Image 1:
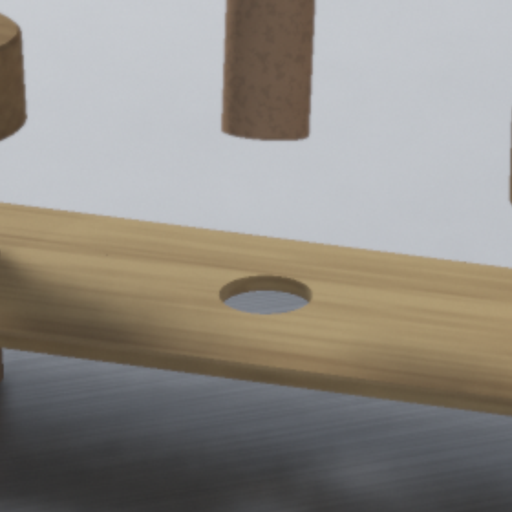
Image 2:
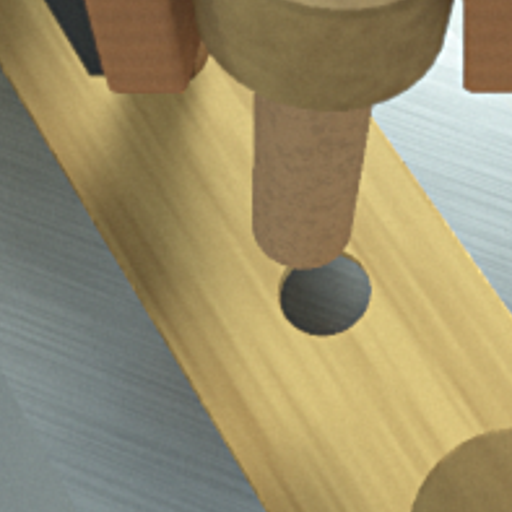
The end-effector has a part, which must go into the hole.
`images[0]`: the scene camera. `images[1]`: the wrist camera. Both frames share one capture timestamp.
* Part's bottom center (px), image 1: (265, 133)
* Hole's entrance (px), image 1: (266, 294)
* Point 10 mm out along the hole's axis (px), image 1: (265, 221)
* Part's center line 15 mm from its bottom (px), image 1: (270, 10)
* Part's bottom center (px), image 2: (302, 225)
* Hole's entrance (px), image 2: (324, 291)
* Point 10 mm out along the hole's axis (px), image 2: (314, 262)
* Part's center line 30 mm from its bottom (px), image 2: (318, 52)
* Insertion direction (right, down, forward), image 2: [0.00, 0.33, 0.94]
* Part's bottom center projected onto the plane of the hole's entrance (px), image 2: (325, 293)
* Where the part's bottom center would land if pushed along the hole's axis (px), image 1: (267, 294)
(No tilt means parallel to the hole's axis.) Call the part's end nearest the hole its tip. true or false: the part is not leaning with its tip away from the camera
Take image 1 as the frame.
true
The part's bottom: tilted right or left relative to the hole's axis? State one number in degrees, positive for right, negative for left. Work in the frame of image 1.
-3.1
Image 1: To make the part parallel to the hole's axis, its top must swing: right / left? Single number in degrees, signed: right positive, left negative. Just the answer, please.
-3.1
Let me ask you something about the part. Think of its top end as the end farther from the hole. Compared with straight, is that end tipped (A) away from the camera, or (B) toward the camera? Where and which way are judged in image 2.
A
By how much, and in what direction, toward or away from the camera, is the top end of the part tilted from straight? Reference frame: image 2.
3.3° away from the camera
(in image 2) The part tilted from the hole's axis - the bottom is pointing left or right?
Left
